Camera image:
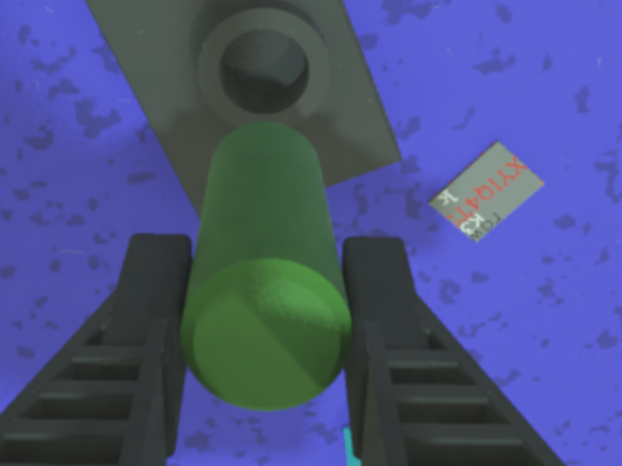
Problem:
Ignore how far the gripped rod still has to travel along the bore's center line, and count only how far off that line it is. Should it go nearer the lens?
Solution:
Yes
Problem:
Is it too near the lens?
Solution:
No
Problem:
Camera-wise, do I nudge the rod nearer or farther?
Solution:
nearer
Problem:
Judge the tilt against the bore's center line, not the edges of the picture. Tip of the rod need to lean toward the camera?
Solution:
Yes
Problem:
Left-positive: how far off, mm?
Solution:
-0.7 mm
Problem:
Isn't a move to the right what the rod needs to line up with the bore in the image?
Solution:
No
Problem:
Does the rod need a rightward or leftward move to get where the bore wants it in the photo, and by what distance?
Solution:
Leftward, 0.7 mm
